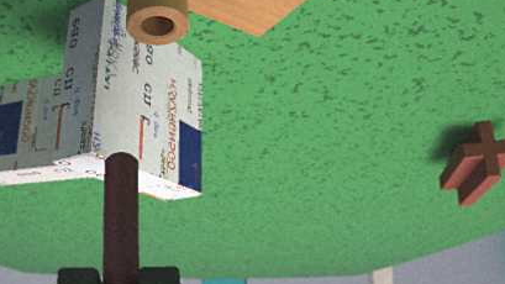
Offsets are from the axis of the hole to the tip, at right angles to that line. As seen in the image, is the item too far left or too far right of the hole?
Too far left
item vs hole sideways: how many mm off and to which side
8.0 mm, left
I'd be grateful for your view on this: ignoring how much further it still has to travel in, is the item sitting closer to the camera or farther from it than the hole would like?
farther
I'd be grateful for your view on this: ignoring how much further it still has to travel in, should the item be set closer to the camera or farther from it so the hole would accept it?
closer
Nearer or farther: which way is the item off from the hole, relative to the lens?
Farther
